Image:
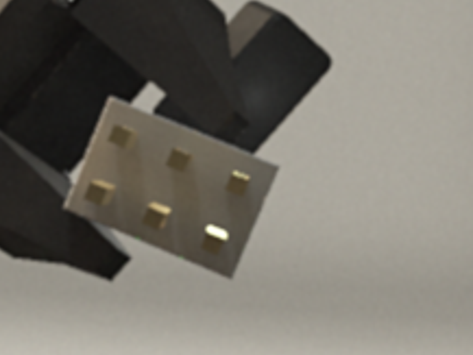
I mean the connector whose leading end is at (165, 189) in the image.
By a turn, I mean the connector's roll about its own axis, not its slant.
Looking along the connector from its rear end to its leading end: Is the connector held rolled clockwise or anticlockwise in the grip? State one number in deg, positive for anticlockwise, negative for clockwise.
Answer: -18
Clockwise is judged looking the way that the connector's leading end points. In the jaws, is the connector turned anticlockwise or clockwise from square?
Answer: clockwise
